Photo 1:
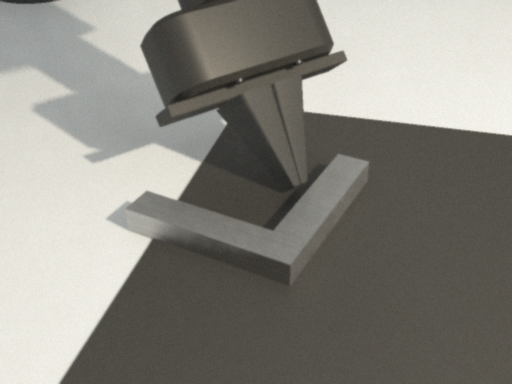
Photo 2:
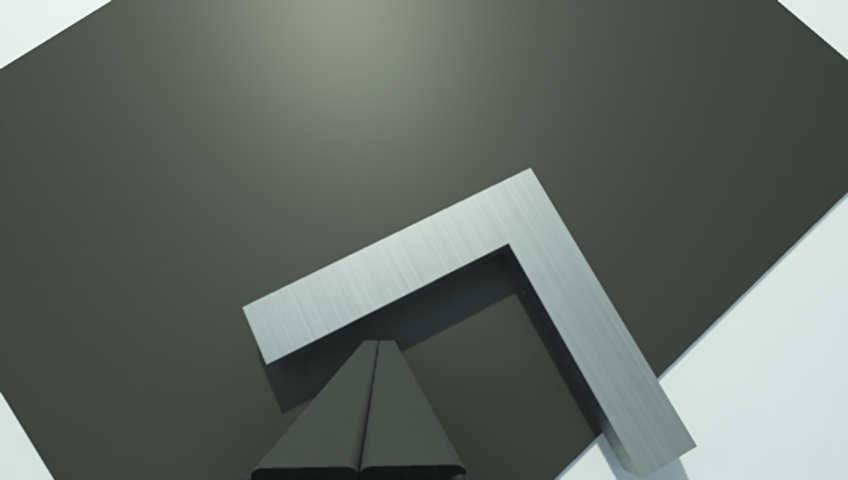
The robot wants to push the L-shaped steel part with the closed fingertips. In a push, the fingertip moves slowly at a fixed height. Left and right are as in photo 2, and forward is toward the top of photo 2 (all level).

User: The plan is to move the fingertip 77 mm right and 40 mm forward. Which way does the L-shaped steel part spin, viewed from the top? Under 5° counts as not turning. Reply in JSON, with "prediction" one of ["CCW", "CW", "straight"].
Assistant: {"prediction": "straight"}
